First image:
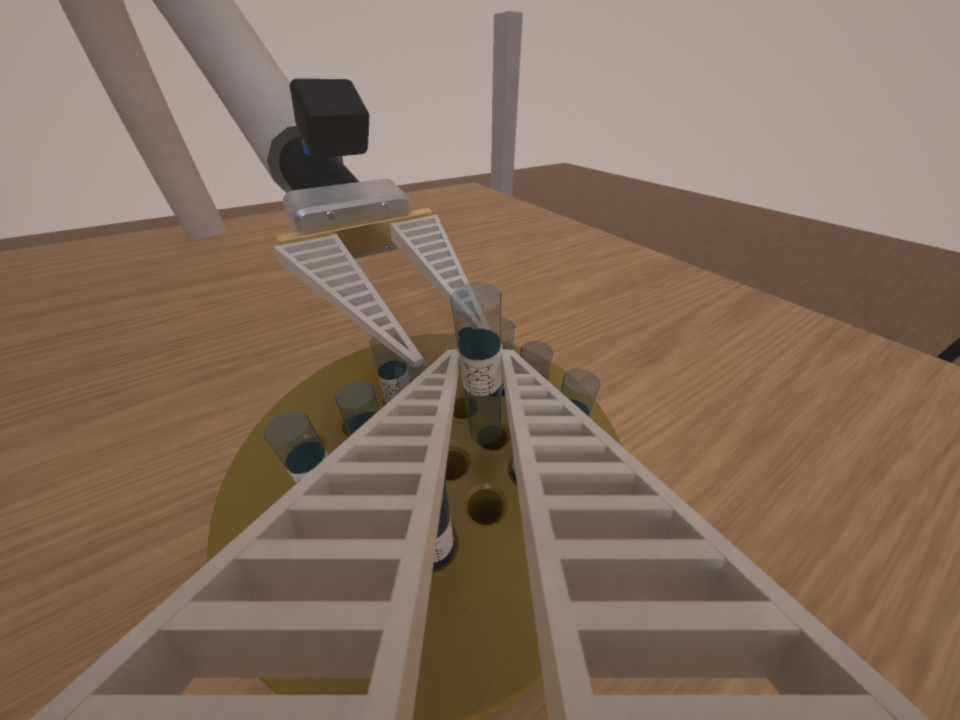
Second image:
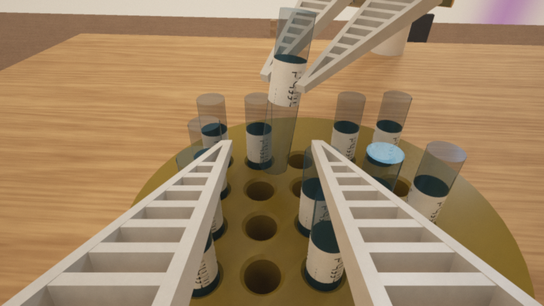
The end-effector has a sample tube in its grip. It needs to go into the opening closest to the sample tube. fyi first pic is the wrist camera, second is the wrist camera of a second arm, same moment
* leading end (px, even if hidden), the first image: [485, 430]
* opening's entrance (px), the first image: [492, 435]
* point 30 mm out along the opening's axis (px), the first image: [493, 397]
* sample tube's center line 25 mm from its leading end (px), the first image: [483, 402]
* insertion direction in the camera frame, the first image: [0.00, 0.76, 0.66]
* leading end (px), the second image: [273, 167]
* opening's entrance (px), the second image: [260, 188]
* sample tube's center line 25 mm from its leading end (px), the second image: [279, 129]
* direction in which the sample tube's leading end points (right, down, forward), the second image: [-0.13, 0.84, 0.52]
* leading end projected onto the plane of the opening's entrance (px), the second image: [272, 184]
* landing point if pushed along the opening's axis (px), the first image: [485, 446]
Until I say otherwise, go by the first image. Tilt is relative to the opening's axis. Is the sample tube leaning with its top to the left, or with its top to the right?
Top to the left
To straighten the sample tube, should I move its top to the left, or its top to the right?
Top to the right
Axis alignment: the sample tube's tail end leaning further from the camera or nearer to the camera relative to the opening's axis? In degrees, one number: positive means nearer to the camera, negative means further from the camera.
8
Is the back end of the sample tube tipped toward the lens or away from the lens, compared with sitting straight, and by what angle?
Toward the lens, 8°
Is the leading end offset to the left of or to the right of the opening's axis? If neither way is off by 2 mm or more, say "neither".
left
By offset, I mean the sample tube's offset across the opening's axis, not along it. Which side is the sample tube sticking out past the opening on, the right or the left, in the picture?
left
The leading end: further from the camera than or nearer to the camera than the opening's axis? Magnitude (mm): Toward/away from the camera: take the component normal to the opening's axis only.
7.5 mm nearer
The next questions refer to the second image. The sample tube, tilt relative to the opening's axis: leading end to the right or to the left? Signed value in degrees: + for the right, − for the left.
-7
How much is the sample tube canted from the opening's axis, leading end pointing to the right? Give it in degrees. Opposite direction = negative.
-7
